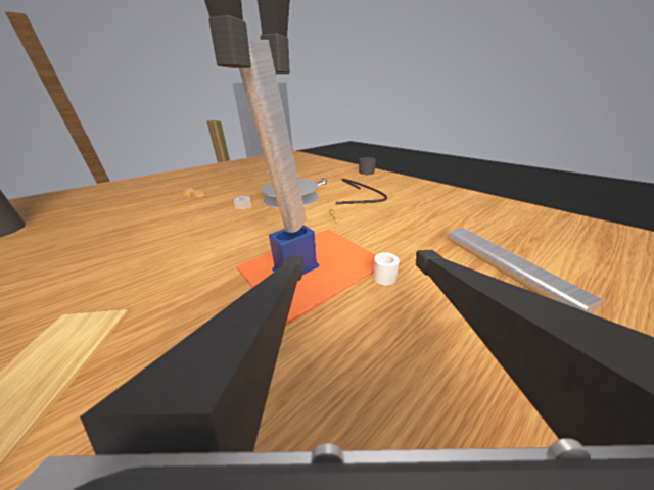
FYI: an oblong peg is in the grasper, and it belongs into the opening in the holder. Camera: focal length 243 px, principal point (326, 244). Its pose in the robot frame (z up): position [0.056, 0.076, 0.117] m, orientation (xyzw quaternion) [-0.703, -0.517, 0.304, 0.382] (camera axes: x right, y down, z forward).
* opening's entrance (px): (291, 232)
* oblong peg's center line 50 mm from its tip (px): (278, 153)
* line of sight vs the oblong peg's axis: 58 deg
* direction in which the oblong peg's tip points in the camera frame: [0.13, 0.77, 0.62]
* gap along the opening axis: 5.6 mm
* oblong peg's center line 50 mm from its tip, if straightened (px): (287, 149)
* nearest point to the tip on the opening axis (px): (290, 225)
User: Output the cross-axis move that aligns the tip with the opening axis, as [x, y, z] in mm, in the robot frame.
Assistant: [1.2, -3.9, 0.0]
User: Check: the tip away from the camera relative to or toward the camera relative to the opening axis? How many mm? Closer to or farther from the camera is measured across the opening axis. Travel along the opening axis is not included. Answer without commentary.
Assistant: away, 1.7 mm
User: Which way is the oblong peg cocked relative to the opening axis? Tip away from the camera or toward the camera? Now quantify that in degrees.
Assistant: away, 6 deg
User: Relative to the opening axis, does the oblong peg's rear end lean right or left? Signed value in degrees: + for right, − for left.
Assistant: -7
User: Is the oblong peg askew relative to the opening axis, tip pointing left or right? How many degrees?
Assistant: right, 7 deg
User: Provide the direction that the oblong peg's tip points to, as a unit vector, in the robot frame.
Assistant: [-0.10, 0.13, -0.99]
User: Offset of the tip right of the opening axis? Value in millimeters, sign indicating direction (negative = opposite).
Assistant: 3.8
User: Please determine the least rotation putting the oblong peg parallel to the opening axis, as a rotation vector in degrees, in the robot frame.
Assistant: [-7, -6, 0]
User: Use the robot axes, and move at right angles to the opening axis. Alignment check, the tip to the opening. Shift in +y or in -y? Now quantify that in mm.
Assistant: -y, 3.9 mm
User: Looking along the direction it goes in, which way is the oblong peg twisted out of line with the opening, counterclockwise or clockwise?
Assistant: It's twisted 28° counterclockwise out of line.
